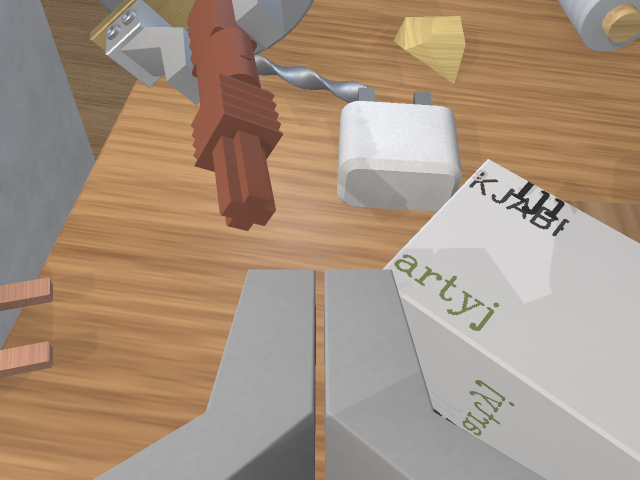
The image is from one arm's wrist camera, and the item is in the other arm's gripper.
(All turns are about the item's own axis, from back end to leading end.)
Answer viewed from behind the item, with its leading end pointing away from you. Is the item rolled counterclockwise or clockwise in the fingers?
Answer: Clockwise
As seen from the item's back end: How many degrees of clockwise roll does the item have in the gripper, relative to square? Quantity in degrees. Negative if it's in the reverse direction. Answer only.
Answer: 21.7
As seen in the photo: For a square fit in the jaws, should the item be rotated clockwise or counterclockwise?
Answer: Clockwise
